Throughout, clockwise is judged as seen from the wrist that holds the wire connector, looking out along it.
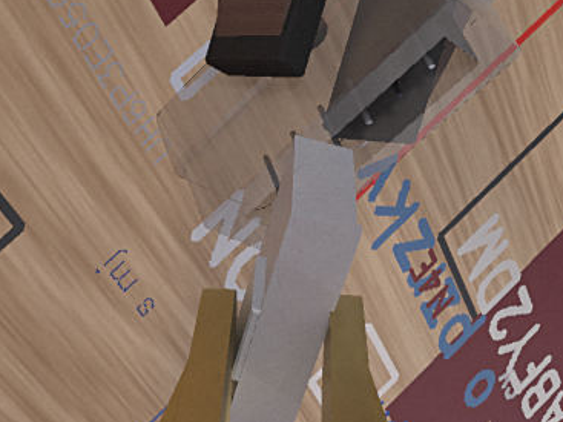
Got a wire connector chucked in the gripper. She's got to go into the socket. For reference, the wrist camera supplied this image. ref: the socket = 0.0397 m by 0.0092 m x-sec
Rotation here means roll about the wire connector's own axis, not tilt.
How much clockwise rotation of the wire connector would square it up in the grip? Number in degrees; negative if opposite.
-13
